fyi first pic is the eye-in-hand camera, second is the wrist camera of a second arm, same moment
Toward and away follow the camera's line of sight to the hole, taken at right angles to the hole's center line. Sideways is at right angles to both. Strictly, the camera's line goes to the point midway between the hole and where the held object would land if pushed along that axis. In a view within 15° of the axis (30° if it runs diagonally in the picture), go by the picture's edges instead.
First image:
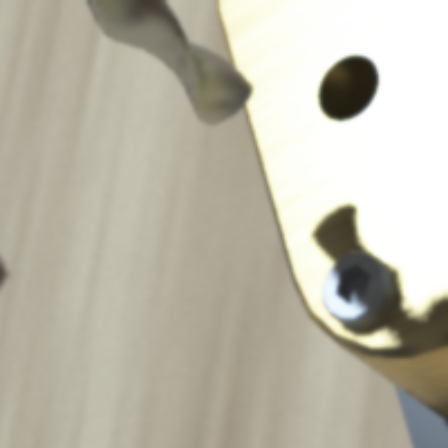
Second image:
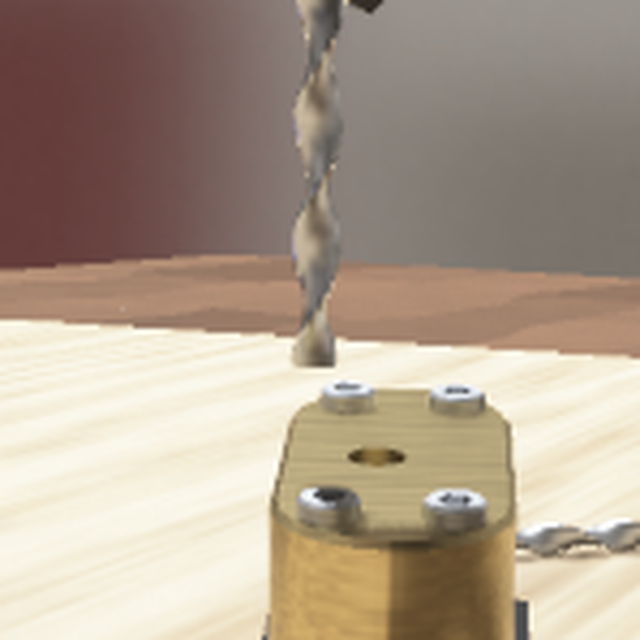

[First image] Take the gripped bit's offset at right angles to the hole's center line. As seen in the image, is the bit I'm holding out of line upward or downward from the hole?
downward
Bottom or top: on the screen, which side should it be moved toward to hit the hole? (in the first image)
top
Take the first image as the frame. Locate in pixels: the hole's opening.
x=348, y=87
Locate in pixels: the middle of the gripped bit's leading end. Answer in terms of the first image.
x=229, y=105
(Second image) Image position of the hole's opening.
x=376, y=456
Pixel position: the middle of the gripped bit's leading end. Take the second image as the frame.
x=313, y=365
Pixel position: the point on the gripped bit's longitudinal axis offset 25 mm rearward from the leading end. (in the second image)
x=320, y=21
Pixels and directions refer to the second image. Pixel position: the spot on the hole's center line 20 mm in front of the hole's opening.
x=381, y=194
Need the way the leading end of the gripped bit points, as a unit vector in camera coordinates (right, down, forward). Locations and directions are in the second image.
[-0.03, 0.98, 0.21]
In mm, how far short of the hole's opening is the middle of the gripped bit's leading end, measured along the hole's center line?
8 mm
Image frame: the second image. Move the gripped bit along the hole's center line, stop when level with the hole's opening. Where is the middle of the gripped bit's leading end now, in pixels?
x=312, y=467
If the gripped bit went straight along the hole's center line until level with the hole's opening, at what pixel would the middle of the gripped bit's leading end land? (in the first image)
x=296, y=164
